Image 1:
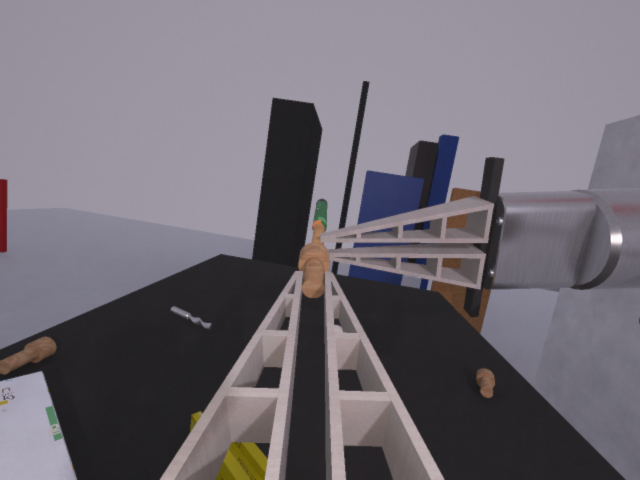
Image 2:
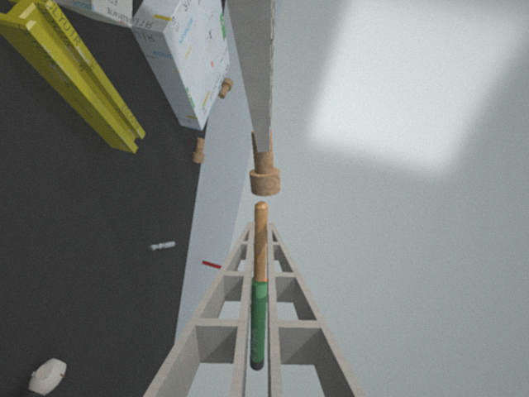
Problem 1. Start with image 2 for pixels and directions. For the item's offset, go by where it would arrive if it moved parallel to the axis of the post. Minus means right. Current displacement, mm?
-2.3 mm
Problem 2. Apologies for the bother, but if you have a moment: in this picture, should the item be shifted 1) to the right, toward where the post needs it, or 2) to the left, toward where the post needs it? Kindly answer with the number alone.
2
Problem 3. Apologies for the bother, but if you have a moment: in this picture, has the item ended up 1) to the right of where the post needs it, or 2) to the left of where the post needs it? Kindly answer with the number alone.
1
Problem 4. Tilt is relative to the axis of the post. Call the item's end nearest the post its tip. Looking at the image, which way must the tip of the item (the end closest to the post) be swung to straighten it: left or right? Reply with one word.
left
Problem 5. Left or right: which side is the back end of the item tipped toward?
Left
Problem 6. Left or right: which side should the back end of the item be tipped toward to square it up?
Right
